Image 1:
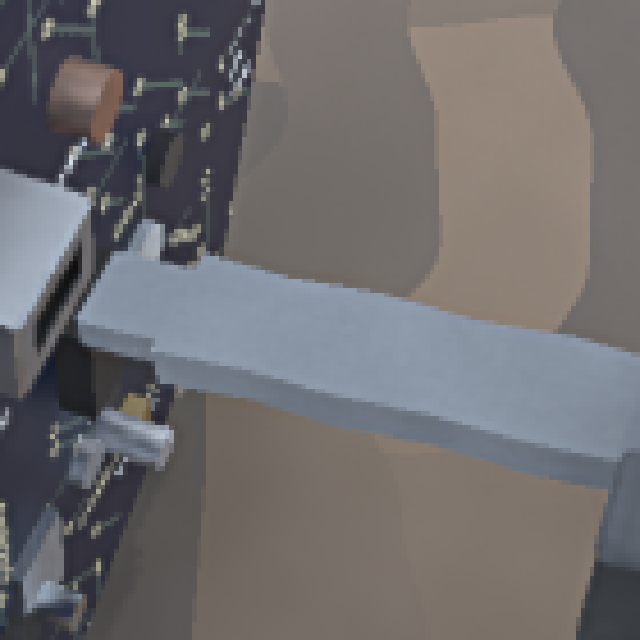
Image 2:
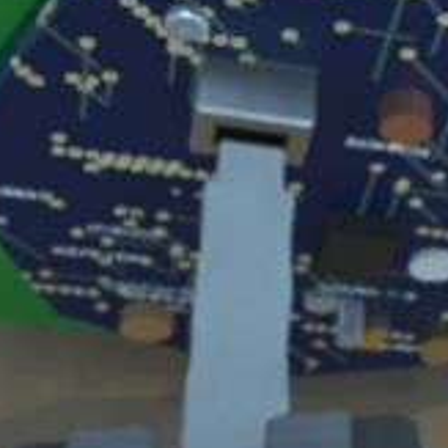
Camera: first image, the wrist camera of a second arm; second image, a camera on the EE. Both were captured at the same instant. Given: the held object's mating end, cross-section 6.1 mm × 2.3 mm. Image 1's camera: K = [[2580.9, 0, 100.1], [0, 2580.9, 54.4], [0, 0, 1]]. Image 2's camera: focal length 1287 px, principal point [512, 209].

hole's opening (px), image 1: [58, 299]
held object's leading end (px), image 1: [97, 297]
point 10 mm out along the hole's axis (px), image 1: [201, 346]
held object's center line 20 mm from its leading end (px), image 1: [392, 367]
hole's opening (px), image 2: [250, 139]
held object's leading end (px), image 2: [251, 152]
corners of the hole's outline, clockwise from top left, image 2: [217, 125], [287, 135], [283, 153], [213, 143]
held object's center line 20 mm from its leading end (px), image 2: [240, 314]
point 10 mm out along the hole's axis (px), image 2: [244, 222]
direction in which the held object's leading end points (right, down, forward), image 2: [-0.09, -0.75, 0.66]
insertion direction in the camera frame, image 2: [-0.05, -0.83, 0.55]
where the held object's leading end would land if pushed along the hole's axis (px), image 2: [252, 130]
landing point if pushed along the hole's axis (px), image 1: [57, 284]

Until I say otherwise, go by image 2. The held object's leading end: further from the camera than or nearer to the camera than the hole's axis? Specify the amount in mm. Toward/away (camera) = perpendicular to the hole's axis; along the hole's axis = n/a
1.6 mm nearer

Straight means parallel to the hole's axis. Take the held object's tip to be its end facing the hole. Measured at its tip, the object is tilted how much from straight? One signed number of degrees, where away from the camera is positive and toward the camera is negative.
+8°

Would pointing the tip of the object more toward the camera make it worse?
No

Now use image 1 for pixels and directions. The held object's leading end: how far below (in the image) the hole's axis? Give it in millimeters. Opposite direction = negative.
-0.9

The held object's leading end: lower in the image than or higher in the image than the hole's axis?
higher
